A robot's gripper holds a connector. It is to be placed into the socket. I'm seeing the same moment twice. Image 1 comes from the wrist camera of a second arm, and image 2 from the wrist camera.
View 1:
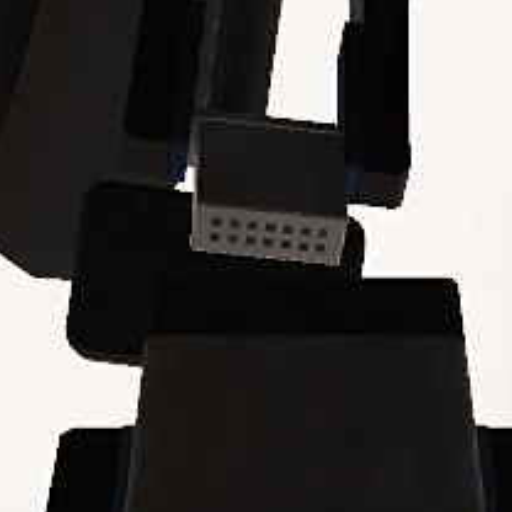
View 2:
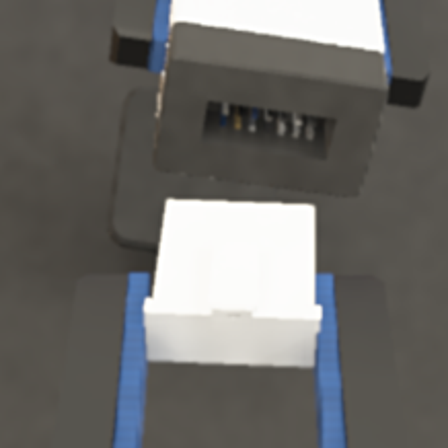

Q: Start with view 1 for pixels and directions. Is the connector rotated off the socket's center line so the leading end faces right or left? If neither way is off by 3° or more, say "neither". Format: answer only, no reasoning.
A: neither

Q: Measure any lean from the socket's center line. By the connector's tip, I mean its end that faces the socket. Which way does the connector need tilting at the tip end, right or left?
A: Left

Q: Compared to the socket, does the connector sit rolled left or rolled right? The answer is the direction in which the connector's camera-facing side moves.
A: Right

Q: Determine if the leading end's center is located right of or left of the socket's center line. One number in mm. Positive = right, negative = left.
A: -4

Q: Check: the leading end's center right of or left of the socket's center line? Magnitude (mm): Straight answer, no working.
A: 4 mm left

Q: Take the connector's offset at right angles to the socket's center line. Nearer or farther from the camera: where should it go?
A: nearer

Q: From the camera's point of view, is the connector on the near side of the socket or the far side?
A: The far side.

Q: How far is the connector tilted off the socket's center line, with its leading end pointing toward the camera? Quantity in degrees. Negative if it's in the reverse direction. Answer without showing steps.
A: 1
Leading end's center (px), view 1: [269, 235]
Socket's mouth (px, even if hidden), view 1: [305, 351]
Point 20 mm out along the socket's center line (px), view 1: [305, 235]
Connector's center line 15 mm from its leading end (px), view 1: [267, 164]
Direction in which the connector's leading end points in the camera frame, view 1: [0.03, 0.66, -0.75]
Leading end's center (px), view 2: [240, 224]
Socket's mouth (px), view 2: [268, 131]
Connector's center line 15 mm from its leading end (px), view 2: [234, 306]
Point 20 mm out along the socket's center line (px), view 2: [268, 224]
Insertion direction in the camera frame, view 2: [0.01, -0.67, 0.75]
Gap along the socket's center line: 25 mm
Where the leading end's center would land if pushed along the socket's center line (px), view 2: [242, 106]
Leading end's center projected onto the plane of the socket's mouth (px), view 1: [265, 378]

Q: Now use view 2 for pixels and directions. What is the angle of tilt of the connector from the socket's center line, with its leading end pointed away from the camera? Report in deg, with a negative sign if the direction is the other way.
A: 1

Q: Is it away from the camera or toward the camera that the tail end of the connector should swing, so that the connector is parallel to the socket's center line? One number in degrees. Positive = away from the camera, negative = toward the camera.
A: 1
